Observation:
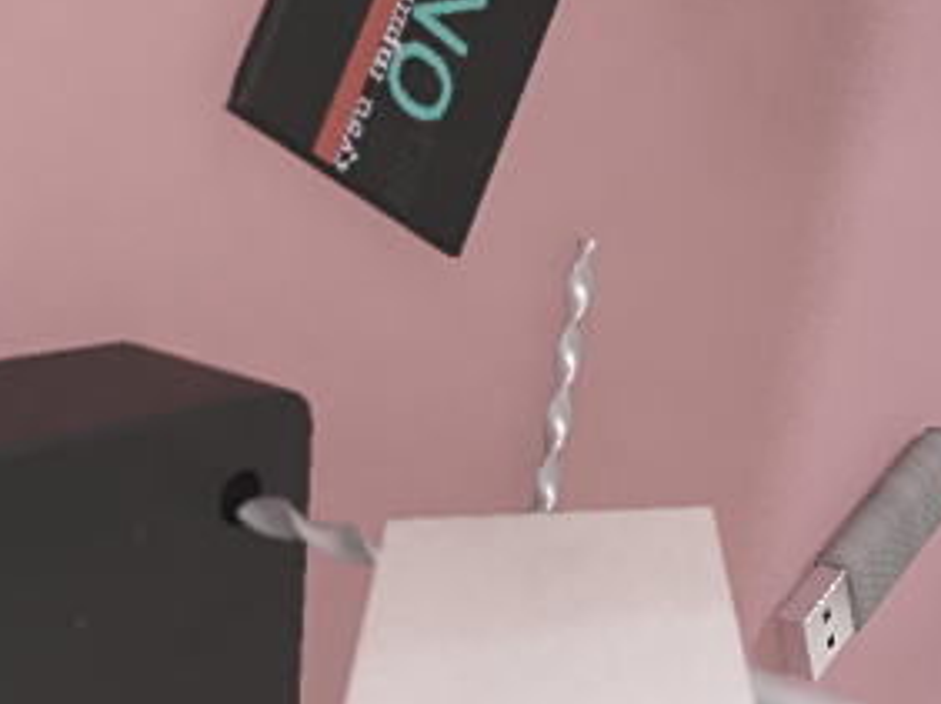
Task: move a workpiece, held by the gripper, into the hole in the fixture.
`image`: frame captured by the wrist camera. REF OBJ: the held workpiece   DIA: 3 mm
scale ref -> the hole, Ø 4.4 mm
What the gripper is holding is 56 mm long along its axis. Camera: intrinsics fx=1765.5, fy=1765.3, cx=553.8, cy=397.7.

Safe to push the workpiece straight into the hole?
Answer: Yes. It's lined up and straight, so slide it straight in.
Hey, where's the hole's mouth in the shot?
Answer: [243, 498]
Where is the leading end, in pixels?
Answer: [252, 508]
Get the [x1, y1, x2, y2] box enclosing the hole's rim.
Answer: [221, 470, 264, 525]
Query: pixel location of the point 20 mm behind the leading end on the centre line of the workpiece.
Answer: [448, 579]
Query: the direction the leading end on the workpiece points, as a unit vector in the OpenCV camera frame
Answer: [-0.78, -0.21, 0.58]
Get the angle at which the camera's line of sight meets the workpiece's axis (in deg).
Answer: 46°
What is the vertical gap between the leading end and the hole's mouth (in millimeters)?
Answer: 1.1 mm
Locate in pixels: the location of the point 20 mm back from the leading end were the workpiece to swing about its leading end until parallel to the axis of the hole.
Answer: [448, 578]
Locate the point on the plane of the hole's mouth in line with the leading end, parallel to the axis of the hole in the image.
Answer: [242, 504]
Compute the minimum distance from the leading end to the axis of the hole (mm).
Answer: 0.5 mm
